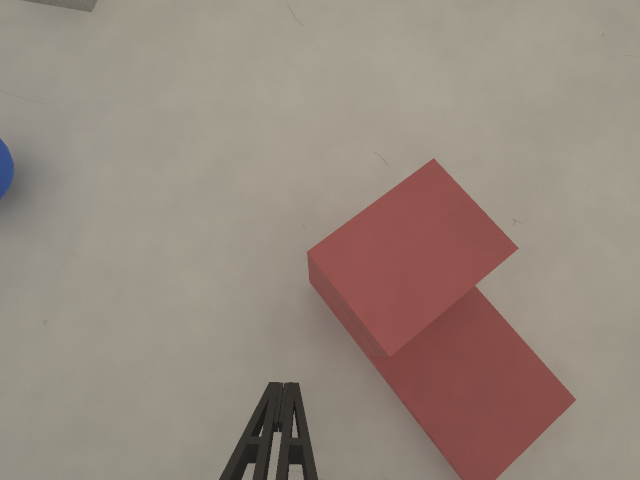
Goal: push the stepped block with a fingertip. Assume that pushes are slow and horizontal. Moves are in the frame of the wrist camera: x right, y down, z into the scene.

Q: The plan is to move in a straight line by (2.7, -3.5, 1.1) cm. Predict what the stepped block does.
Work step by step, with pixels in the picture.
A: The push goes from (284, 386) to (354, 289).
In the picture, it goes mostly up.
The center of mass is at (412, 294).
The push's line passes left of the center of mass.
Pushing up, left of the center of mass, turns it clockwise.
Answer: It slides, and turns clockwise by about 15° (seen from above).
